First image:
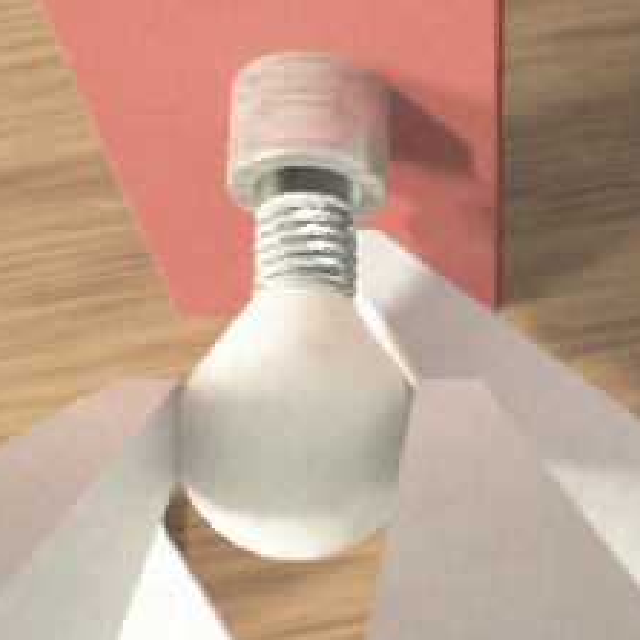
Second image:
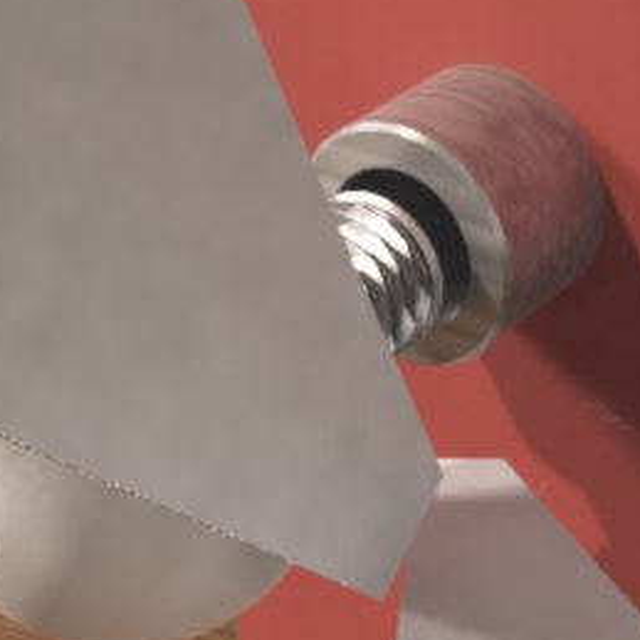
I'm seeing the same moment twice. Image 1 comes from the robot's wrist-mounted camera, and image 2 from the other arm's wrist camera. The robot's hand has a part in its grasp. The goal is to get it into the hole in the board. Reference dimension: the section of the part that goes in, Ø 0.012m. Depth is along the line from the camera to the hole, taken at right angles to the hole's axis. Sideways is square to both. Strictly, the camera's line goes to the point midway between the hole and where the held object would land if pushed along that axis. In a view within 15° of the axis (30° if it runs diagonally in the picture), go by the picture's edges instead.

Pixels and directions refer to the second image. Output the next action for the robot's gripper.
It's lined up and straight, so push it straight in.
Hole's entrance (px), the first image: x=307, y=192
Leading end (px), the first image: x=307, y=214
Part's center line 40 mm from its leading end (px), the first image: x=293, y=547
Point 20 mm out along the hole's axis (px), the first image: x=300, y=351
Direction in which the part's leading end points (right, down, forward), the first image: [0.00, -0.94, 0.34]
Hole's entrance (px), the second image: x=399, y=249
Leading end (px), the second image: x=378, y=266
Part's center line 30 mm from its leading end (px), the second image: x=97, y=454
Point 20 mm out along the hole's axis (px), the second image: x=224, y=364
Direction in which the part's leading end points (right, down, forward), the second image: [0.56, -0.47, 0.69]
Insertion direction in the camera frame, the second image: [0.56, -0.46, 0.69]
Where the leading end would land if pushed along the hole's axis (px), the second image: x=400, y=251
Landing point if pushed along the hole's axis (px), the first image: x=308, y=193
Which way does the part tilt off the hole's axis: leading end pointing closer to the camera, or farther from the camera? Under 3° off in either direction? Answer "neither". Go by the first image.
neither
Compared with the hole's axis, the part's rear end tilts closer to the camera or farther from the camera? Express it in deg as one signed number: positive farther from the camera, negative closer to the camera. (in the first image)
0
